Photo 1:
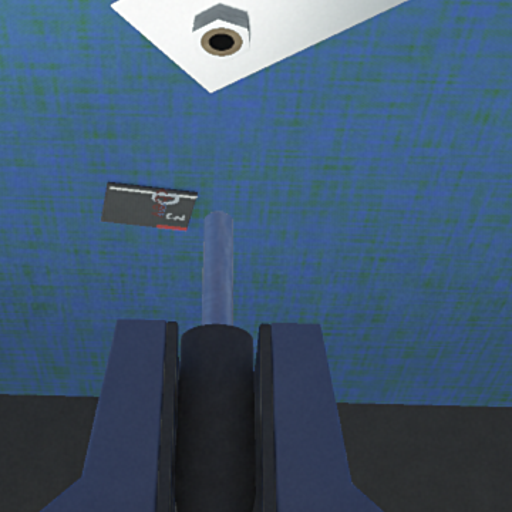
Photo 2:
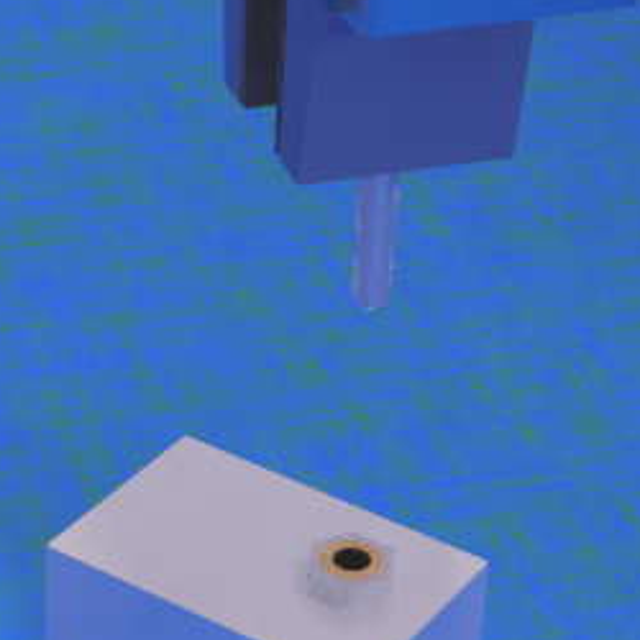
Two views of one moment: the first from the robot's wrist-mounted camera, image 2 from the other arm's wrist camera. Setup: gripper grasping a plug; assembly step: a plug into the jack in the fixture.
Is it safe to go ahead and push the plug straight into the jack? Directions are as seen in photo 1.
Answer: Yes. It's lined up and straight, so slide it straight in.
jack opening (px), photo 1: (221, 42)
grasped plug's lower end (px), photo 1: (218, 216)
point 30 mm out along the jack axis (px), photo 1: (219, 196)
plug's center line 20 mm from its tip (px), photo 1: (216, 356)
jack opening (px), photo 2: (351, 559)
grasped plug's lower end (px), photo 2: (370, 302)
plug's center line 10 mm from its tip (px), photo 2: (376, 218)
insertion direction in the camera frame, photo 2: [-0.03, 0.88, 0.48]
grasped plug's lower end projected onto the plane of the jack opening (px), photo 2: (352, 560)
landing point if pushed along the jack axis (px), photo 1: (220, 42)
